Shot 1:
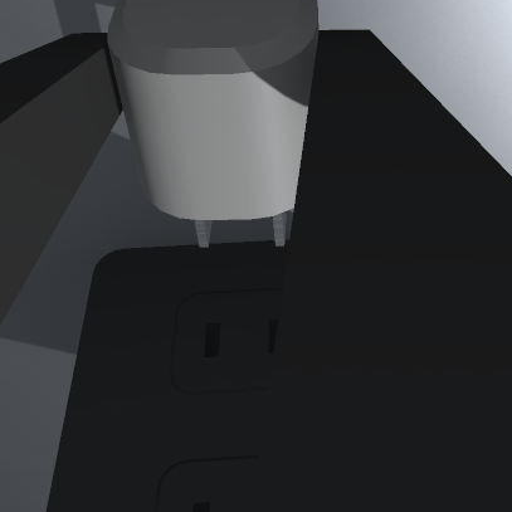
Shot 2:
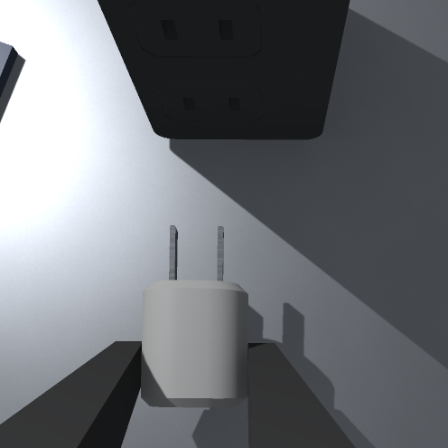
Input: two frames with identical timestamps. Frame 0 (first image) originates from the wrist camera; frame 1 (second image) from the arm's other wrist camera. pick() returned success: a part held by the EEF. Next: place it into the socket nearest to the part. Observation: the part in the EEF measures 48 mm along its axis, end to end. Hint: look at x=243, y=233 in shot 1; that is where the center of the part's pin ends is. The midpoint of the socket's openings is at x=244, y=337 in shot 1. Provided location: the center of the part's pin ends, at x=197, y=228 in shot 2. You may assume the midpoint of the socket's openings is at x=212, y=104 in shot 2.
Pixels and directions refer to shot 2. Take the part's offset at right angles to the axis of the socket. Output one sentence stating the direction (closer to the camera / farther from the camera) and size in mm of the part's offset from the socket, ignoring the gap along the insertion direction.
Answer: The part is 2.8 mm closer to the camera.

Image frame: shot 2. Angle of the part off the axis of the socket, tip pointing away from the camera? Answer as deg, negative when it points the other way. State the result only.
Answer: -1

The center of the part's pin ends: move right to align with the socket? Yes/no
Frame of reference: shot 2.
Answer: Yes

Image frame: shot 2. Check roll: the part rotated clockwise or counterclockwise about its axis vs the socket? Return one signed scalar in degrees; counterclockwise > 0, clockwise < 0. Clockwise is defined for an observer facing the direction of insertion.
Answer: -3
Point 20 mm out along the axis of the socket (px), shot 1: x=235, y=277
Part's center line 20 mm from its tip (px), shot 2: x=196, y=301
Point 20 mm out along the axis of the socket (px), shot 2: x=210, y=173
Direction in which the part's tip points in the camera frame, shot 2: [0.01, -1.00, 0.06]
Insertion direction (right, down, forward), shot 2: [0.01, -1.00, 0.08]
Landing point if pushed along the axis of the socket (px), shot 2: x=199, y=98
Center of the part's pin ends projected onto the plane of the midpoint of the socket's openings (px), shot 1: x=259, y=351

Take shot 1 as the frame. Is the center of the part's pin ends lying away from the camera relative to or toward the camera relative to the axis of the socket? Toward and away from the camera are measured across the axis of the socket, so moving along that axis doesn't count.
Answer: Toward

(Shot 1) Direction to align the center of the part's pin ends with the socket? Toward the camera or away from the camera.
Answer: Away
